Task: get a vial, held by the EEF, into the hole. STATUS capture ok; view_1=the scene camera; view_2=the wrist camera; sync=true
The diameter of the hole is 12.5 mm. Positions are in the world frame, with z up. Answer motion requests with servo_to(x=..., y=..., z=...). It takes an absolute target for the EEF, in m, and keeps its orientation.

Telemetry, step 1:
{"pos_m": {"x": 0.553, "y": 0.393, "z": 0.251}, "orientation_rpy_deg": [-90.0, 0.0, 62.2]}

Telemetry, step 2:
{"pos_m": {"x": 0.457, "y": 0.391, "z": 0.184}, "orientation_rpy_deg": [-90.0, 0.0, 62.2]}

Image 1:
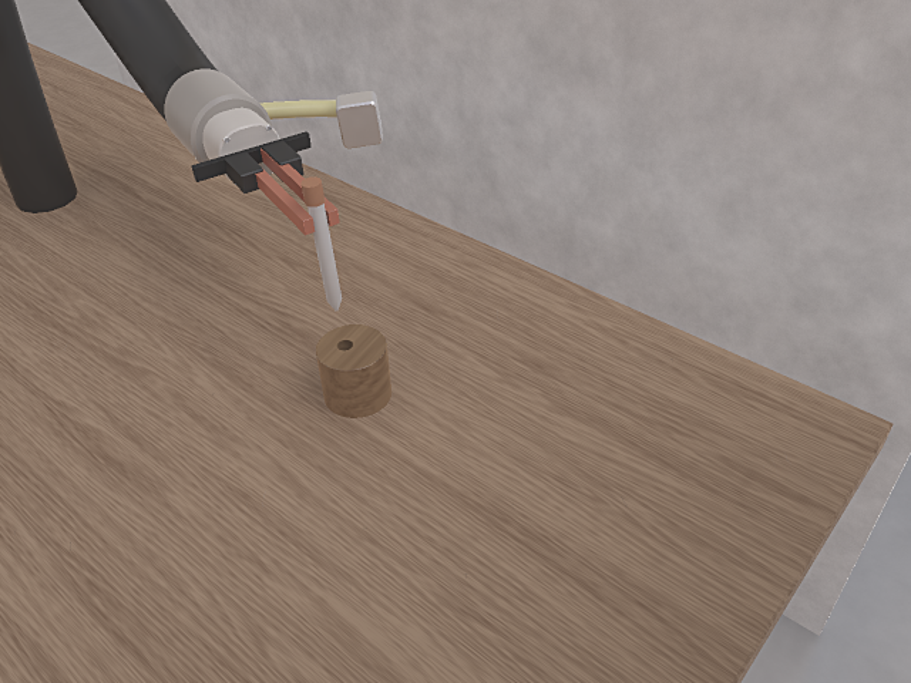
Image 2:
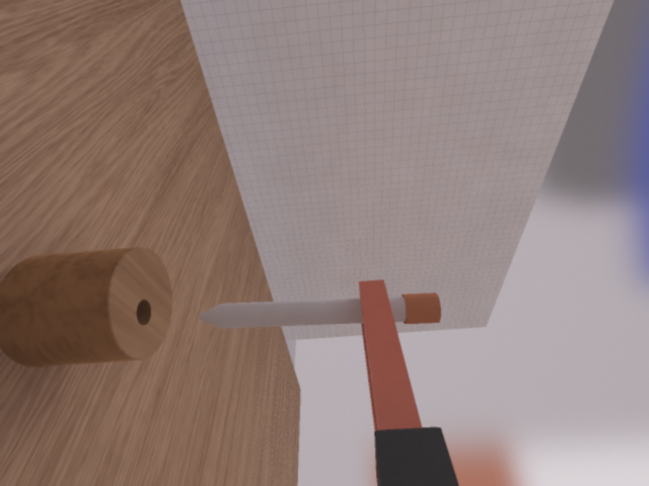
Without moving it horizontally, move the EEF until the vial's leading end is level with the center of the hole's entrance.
servo_to(x=0.457, y=0.391, z=0.154)

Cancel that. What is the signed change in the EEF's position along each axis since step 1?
{"x": -0.096, "y": -0.002, "z": -0.067}
